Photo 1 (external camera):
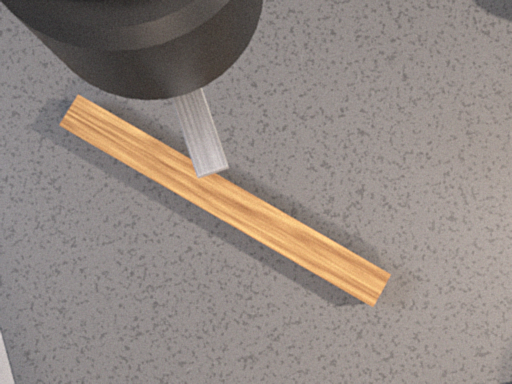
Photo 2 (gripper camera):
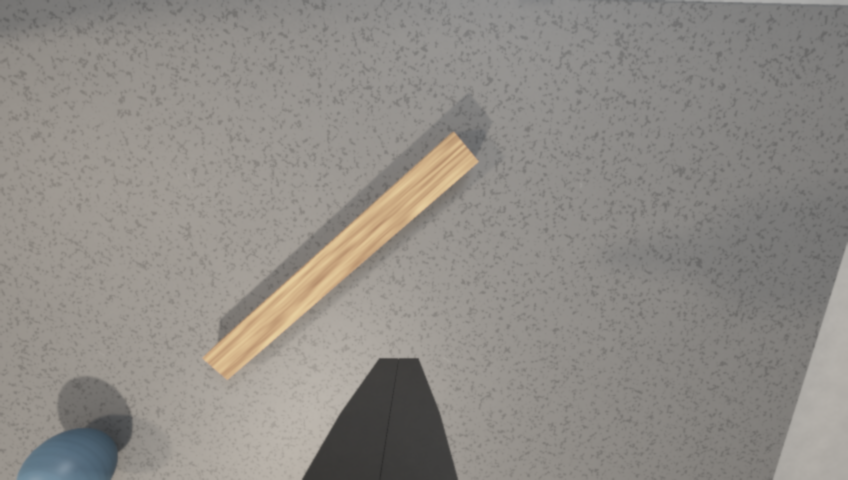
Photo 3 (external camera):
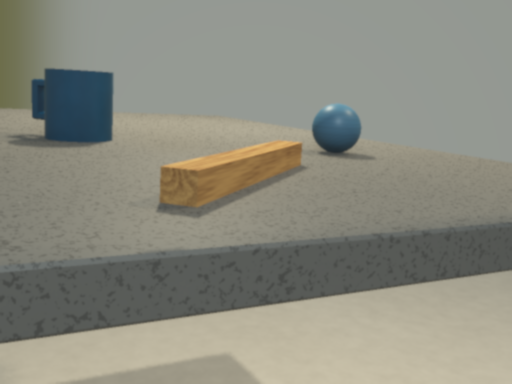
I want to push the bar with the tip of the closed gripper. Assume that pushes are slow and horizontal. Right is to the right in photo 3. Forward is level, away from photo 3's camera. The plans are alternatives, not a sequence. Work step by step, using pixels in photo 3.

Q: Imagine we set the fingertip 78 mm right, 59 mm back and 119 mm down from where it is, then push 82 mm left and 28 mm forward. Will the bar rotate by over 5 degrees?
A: Center of mass: (247, 165)
Path: (295, 177) to (169, 163)
Looking along the push, its line passes 68 mm left of the center of mass.
Pushing on the left turns it clockwise.
Answer: Yes

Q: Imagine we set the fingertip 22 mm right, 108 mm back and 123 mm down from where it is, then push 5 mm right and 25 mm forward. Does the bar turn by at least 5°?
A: Center of mass: (247, 165)
Path: (196, 191) to (209, 184)
The line of the push goes through the center of mass.
That leaves almost no lever to turn it.
Answer: No
